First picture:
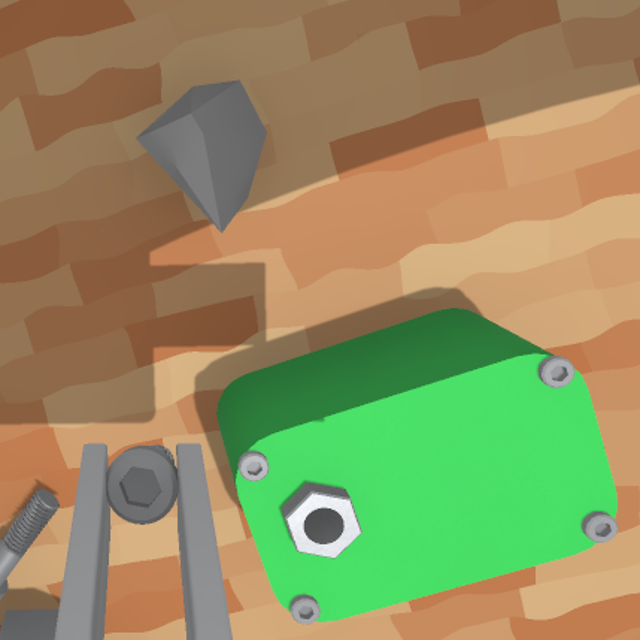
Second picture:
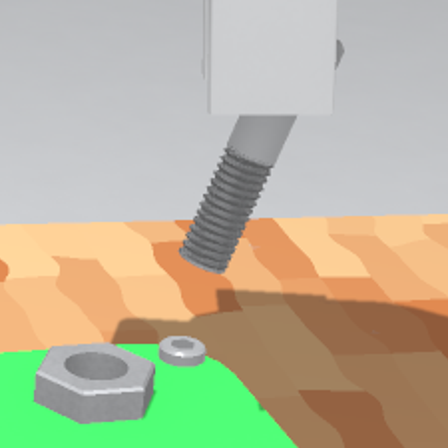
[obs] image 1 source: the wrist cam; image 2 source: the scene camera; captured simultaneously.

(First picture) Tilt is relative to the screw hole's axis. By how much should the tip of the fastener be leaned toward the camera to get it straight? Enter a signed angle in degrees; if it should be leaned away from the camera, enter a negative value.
19.4°
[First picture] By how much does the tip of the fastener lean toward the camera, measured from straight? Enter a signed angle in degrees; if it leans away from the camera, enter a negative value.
-19.4°
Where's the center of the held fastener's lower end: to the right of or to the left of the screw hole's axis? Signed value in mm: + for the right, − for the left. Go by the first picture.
-30.9
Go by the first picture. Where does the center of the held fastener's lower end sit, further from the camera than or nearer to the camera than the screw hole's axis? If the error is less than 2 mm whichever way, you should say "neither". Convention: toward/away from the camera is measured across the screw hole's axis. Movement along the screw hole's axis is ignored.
Nearer
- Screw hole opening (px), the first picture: (323, 526)
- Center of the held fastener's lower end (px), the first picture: (156, 462)
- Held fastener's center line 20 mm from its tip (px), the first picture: (149, 473)
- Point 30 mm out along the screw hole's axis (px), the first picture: (364, 611)
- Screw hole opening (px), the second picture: (96, 366)
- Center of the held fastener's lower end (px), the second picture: (201, 262)
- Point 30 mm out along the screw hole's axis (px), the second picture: (113, 154)
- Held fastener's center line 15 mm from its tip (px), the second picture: (242, 172)
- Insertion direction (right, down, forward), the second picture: [-0.07, 0.93, 0.37]
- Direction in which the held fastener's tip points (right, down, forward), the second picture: [-0.39, 0.88, 0.26]
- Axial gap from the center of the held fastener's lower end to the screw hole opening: 1.4 mm
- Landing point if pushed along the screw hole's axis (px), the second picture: (200, 270)
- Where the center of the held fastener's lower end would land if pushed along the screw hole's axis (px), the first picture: (156, 460)
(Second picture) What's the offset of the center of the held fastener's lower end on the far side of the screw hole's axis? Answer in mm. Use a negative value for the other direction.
36.8
